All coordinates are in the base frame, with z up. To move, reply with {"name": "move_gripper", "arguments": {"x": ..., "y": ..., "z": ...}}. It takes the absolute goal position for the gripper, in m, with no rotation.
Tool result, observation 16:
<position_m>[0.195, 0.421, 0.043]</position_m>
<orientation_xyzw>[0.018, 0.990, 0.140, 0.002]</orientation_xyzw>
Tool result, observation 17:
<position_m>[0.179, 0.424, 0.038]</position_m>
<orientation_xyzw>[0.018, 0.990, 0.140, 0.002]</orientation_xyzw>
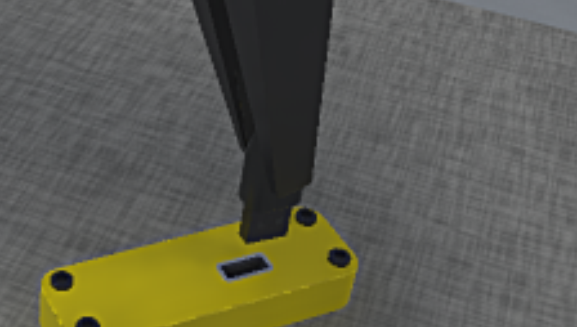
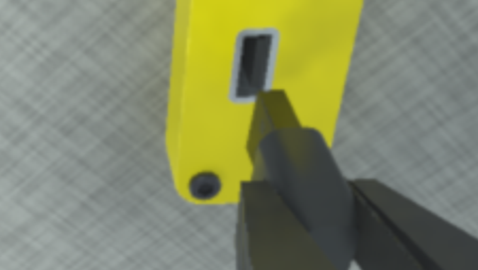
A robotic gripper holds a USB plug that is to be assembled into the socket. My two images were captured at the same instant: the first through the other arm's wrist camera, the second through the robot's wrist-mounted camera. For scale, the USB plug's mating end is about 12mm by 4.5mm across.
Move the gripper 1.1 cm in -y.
{"name": "move_gripper", "arguments": {"x": 0.179, "y": 0.413, "z": 0.038}}
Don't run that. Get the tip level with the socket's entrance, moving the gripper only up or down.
{"name": "move_gripper", "arguments": {"x": 0.179, "y": 0.424, "z": 0.028}}
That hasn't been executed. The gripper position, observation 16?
[0.195, 0.421, 0.043]
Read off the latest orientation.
[0.018, 0.990, 0.140, 0.002]
